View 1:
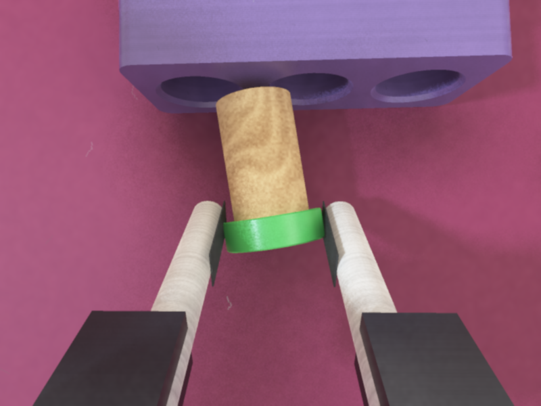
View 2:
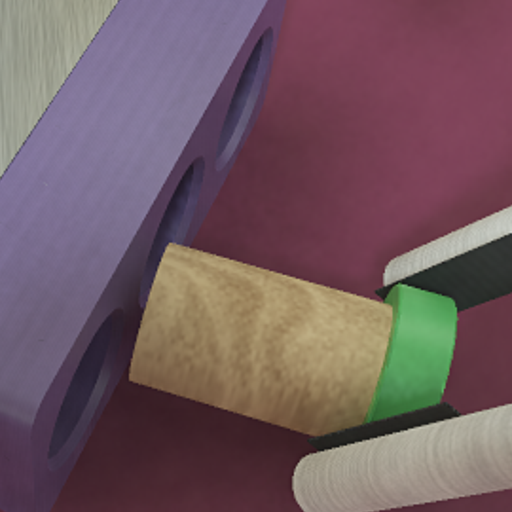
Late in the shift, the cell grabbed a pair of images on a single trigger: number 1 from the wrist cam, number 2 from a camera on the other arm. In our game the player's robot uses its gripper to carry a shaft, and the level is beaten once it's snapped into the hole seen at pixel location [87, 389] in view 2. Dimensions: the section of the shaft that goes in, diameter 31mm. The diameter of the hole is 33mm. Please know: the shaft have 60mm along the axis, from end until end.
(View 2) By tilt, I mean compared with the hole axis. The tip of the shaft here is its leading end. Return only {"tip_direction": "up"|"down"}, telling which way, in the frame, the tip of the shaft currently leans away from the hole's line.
{"tip_direction": "down"}

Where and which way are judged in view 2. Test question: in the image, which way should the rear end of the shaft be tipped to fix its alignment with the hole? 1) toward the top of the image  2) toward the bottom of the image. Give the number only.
2

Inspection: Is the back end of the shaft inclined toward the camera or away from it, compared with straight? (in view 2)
The back end is inclined 5° away from the camera.

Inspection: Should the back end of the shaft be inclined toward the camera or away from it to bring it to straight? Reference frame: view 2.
The back end should be inclined 5° toward the camera.

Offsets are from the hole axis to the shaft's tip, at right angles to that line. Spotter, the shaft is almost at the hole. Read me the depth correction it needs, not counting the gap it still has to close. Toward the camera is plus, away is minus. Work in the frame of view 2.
+8.4 mm

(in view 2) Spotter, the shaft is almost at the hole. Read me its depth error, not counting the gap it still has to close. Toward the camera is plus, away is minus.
-8.4 mm
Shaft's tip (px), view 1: [253, 100]
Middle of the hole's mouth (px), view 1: [201, 93]
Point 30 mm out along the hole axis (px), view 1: [202, 164]
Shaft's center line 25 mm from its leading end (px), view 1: [262, 160]
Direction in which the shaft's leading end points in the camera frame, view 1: [-0.16, -0.99, 0.02]
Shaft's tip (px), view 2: [150, 311]
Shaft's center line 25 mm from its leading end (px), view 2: [262, 344]
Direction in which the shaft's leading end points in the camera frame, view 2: [-0.95, -0.28, 0.11]
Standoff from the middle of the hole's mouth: 0.45 cm
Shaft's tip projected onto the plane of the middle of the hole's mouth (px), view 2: [131, 304]
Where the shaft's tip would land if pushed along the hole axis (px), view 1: [253, 90]

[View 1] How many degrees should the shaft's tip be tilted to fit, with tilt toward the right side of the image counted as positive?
8°
